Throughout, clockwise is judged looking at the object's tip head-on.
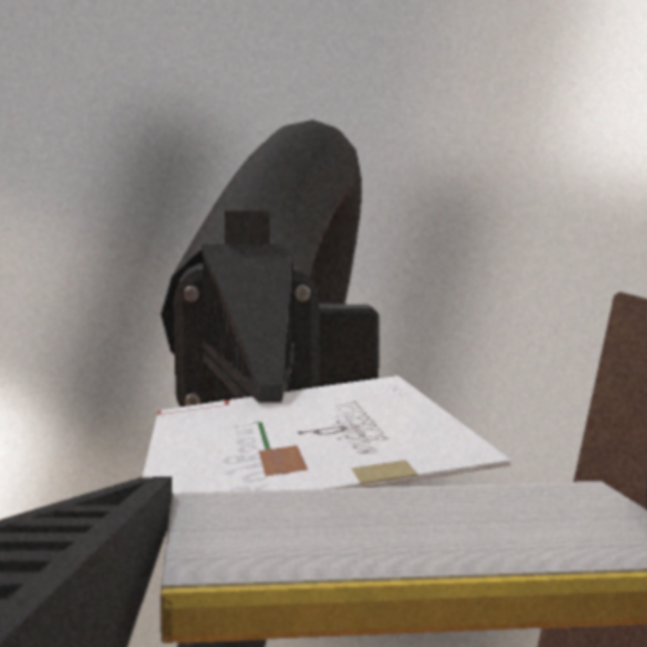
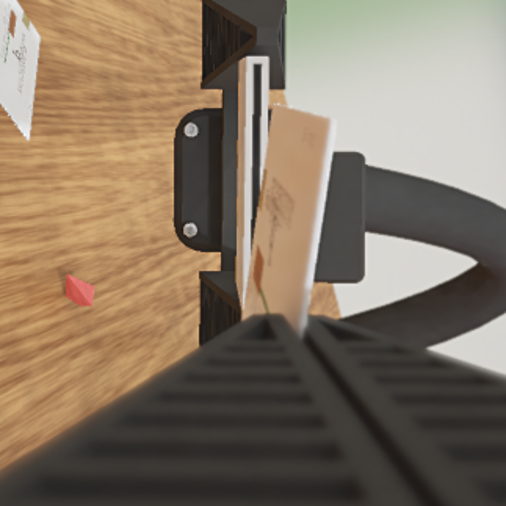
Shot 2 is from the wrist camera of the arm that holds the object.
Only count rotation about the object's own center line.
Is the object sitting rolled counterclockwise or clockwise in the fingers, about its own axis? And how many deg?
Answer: Counterclockwise, 7°

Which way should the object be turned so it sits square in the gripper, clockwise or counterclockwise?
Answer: Clockwise
